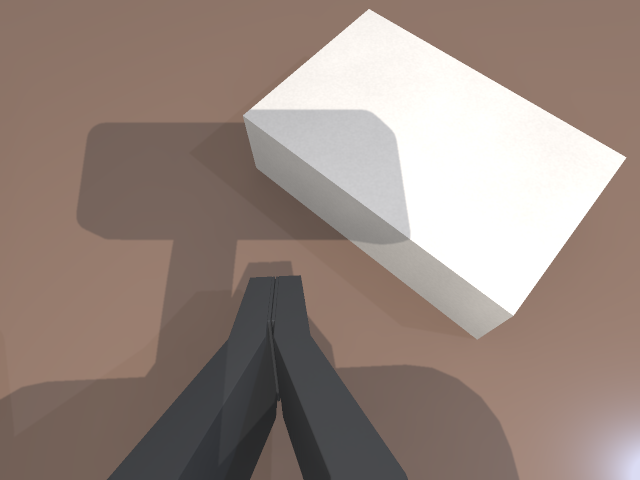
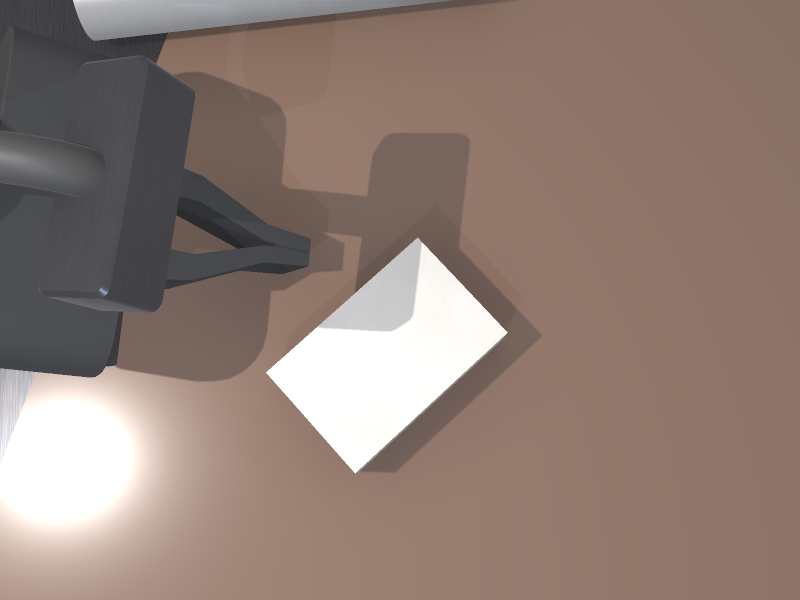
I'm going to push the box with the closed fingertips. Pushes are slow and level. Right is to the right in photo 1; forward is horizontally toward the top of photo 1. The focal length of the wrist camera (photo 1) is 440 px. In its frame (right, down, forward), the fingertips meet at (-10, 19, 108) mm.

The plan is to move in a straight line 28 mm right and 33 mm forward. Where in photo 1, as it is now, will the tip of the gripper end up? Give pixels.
(384, 198)

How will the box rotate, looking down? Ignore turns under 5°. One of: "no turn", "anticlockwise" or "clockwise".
no turn
